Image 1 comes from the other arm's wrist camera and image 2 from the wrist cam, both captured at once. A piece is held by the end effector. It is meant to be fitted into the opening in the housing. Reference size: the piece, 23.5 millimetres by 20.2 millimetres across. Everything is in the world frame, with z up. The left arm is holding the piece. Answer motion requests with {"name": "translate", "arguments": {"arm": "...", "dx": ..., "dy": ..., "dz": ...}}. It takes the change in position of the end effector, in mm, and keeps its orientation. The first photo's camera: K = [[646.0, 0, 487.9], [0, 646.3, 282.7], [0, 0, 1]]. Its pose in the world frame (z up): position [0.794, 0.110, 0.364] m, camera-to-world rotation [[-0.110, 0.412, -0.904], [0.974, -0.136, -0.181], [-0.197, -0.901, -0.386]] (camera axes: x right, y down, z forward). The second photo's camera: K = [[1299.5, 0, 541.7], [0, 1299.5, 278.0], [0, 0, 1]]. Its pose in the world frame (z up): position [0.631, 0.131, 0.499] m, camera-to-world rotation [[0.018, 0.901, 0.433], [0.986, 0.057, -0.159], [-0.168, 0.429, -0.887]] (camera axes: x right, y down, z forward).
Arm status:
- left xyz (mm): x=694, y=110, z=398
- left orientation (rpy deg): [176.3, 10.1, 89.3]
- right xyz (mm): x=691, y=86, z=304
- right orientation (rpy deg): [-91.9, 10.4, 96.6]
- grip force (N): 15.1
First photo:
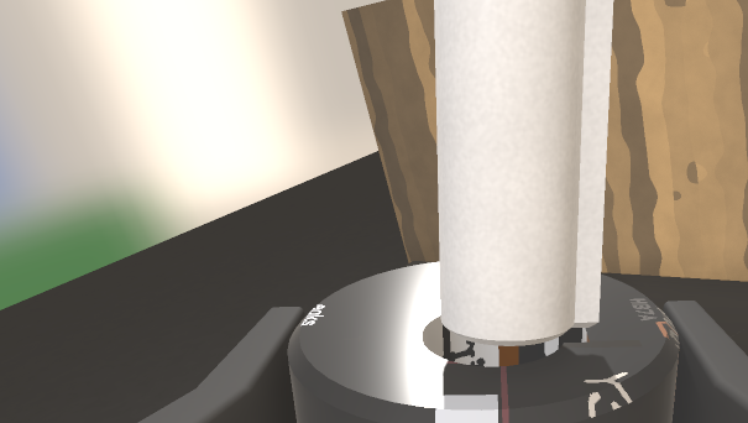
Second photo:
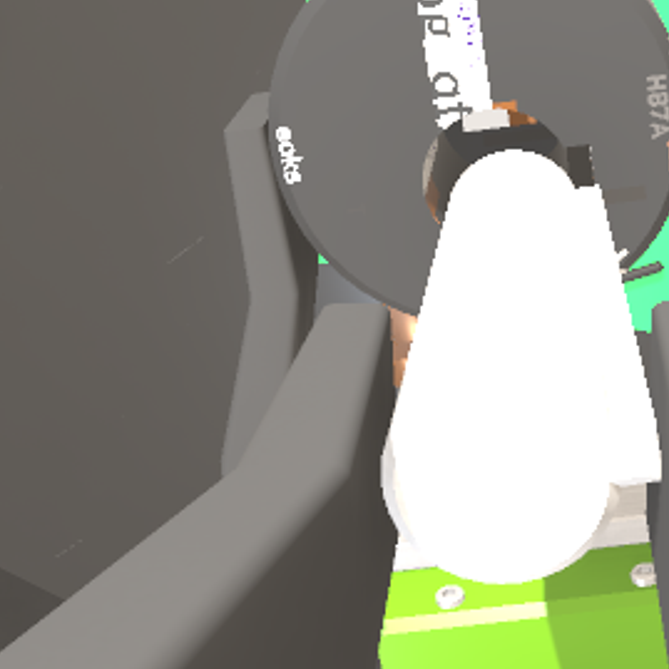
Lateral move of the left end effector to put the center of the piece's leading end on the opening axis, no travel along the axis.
{"name": "translate", "arguments": {"arm": "left", "dx": -4, "dy": -3, "dz": 0}}
